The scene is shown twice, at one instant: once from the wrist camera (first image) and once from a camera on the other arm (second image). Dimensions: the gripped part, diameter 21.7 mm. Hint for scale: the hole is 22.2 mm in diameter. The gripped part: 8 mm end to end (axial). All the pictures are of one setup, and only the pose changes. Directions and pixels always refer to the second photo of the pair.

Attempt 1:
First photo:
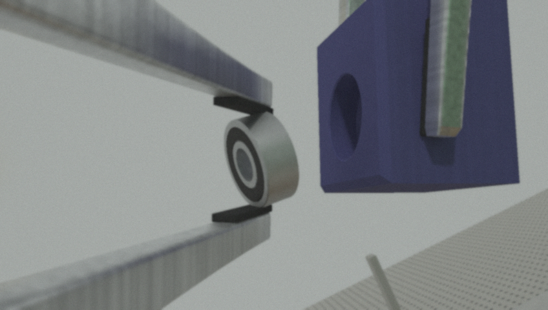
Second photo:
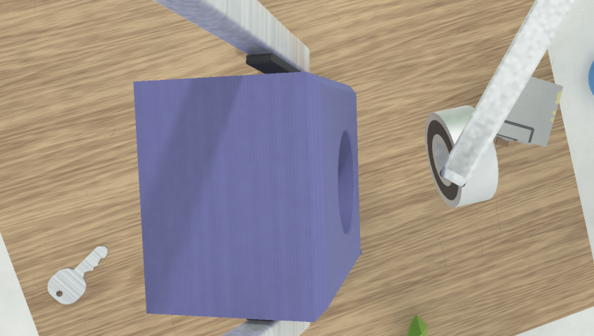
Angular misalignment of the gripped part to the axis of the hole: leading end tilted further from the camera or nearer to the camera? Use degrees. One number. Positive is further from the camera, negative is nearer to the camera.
-18
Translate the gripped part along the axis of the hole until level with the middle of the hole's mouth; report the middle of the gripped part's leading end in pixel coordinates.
[354, 161]
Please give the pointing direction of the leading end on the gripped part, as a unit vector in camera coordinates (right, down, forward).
[-0.97, 0.22, -0.06]

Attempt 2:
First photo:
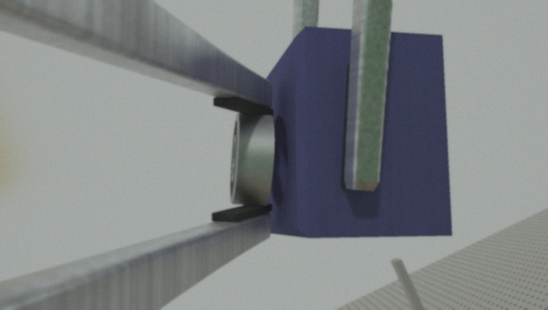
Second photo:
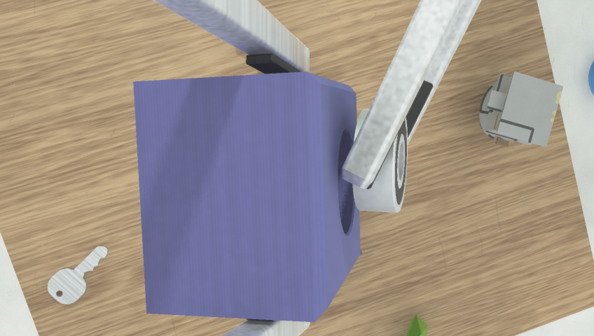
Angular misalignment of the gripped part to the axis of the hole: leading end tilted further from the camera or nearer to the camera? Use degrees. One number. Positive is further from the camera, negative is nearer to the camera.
+3
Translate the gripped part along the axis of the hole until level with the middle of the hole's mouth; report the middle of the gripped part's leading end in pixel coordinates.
[347, 159]
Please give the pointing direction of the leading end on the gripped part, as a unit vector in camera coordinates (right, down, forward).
[-0.95, -0.05, 0.30]

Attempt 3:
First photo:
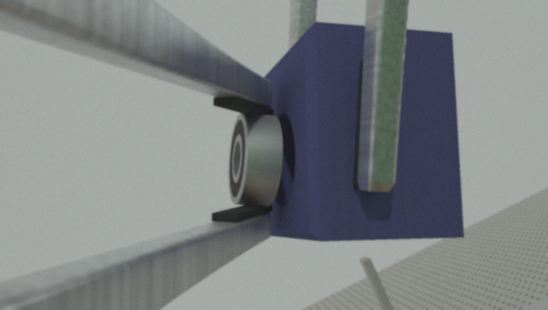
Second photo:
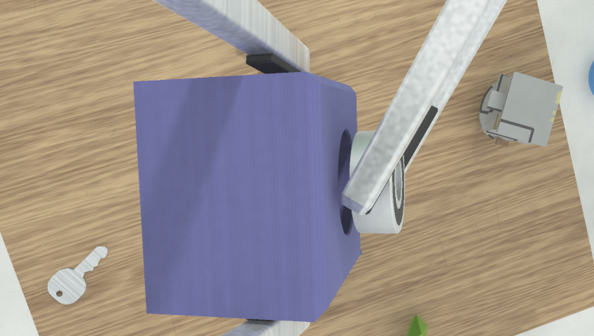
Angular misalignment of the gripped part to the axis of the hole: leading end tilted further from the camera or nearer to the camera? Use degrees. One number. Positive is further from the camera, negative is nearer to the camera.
+3
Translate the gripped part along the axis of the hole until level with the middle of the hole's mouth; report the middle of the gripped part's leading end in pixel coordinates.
[347, 182]
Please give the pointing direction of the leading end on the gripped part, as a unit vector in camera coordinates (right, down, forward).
[-0.95, 0.02, 0.30]

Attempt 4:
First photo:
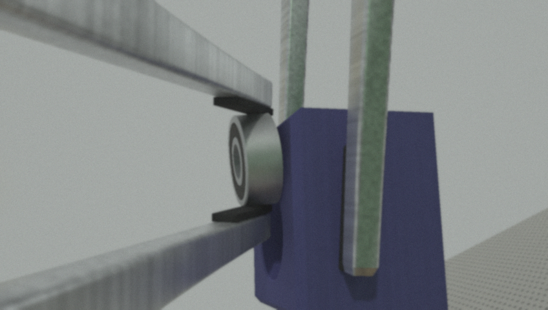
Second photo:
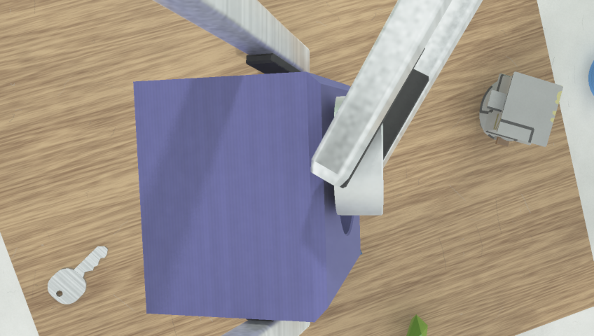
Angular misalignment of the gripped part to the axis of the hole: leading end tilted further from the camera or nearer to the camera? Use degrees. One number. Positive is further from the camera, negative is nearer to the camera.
-6
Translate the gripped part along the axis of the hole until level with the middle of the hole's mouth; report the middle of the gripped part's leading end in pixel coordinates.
[330, 155]
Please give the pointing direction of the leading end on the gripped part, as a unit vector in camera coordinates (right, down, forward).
[-0.99, 0.01, 0.14]

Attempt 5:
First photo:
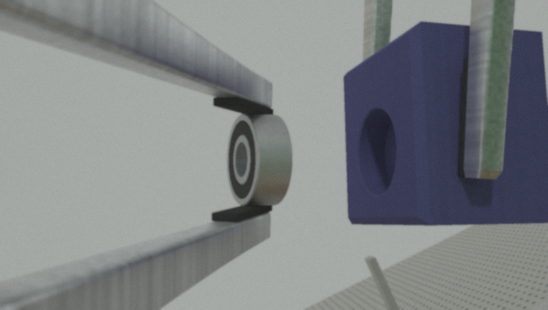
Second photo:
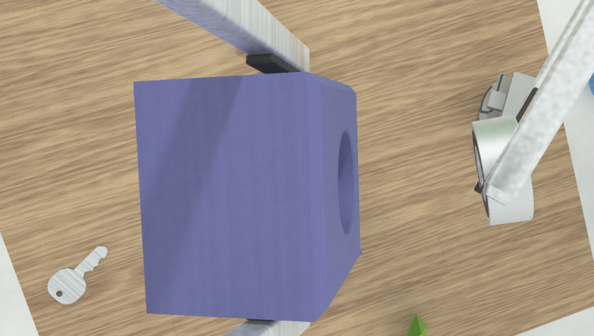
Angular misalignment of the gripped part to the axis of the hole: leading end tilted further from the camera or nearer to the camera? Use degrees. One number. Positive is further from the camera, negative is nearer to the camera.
0
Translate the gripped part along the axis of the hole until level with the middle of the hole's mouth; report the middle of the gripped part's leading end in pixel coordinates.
[349, 175]
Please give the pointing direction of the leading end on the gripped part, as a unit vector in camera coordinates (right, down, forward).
[-0.96, 0.17, 0.24]
